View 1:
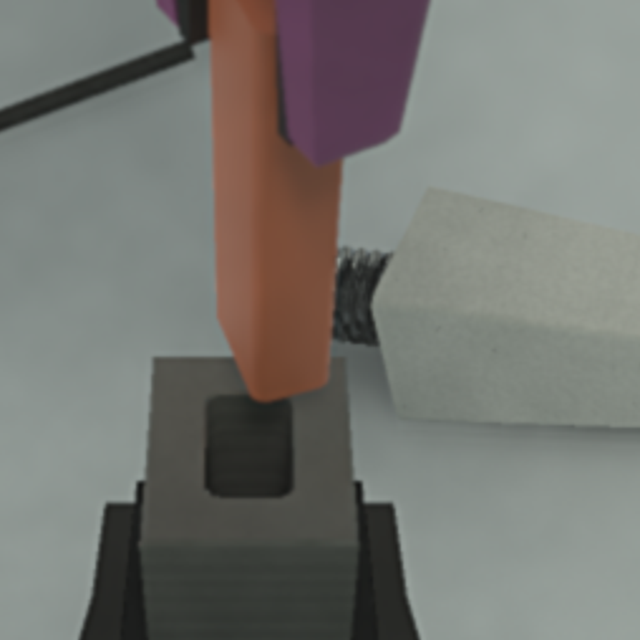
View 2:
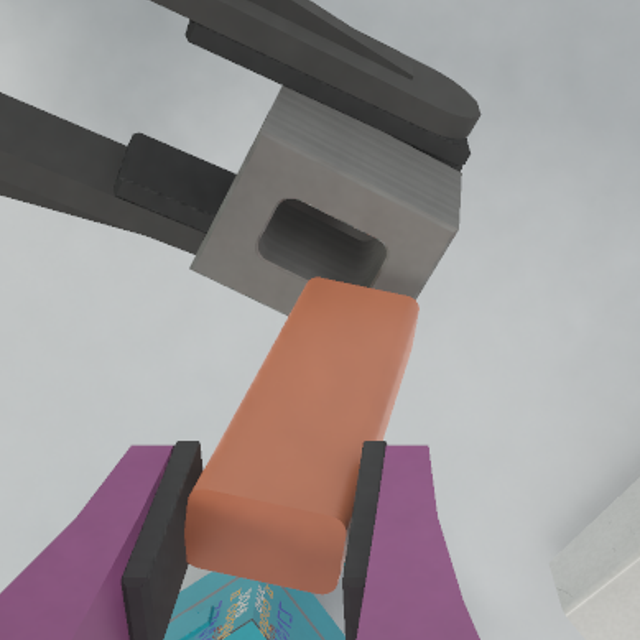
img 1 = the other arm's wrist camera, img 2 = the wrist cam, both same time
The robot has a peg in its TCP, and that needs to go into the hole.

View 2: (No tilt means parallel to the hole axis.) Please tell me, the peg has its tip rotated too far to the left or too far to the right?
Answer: Too far to the right.
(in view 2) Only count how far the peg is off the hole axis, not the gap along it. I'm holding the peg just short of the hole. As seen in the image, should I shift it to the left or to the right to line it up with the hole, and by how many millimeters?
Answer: To the left, 4.6 mm
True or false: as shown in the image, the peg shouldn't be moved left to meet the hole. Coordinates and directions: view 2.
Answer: False
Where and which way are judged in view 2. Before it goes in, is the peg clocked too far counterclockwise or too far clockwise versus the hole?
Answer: counterclockwise
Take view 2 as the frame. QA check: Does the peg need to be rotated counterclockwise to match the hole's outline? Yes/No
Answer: No
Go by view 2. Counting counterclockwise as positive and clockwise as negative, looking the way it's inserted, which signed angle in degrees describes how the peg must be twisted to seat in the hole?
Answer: -18.8°
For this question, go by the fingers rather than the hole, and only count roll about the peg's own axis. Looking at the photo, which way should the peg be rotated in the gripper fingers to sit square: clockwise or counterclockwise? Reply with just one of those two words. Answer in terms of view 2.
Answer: counterclockwise
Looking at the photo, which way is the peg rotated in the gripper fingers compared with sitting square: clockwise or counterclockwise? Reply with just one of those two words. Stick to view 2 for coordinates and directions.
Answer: clockwise
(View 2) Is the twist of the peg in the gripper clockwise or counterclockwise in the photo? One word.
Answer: clockwise
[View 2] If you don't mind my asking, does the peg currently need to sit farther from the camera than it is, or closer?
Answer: closer
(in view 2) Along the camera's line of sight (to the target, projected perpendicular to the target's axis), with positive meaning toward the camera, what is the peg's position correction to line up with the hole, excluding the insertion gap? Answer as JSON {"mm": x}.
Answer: {"mm": 2.9}
